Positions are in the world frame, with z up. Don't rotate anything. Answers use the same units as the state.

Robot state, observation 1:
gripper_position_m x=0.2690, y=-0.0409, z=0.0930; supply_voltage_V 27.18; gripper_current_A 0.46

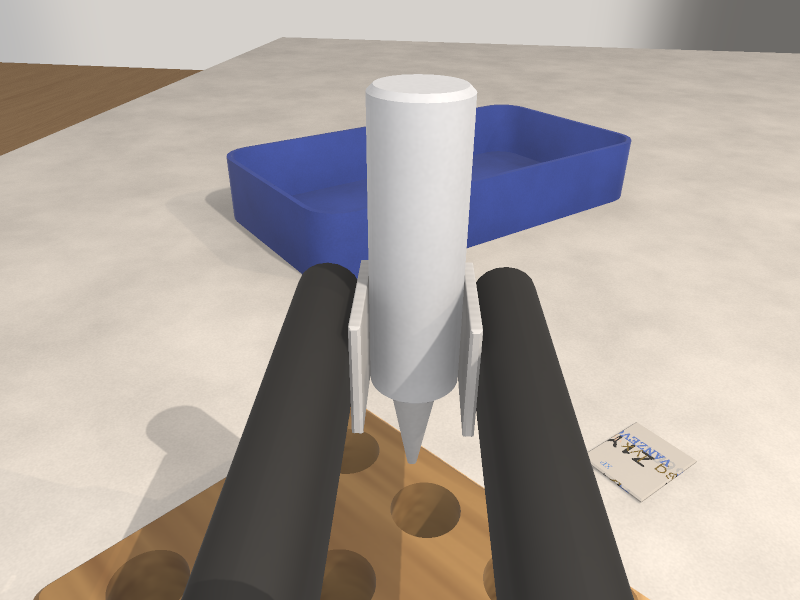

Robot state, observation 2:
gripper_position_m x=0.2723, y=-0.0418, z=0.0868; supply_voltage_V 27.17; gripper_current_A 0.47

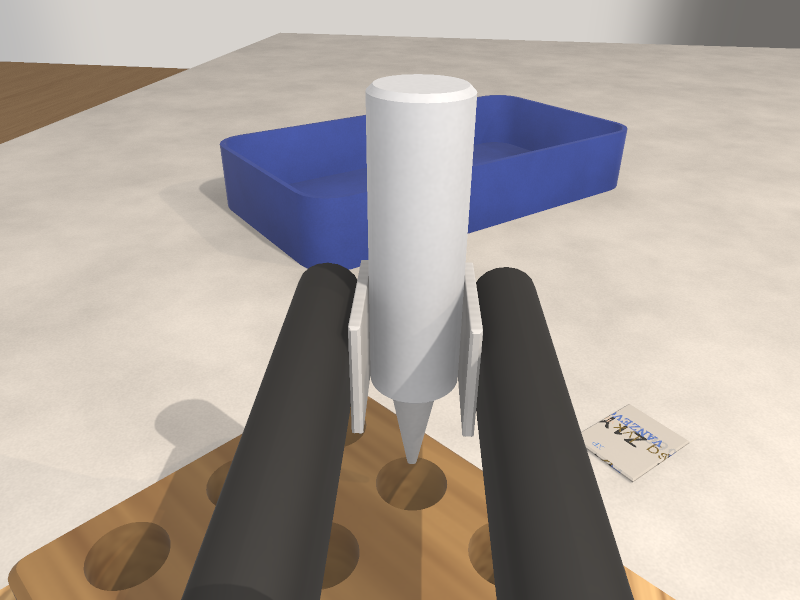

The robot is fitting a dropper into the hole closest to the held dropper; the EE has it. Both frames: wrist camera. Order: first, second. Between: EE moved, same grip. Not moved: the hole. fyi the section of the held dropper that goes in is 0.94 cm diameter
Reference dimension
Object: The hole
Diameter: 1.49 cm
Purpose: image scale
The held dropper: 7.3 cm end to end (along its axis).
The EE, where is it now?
x=0.2723, y=-0.0418, z=0.0868
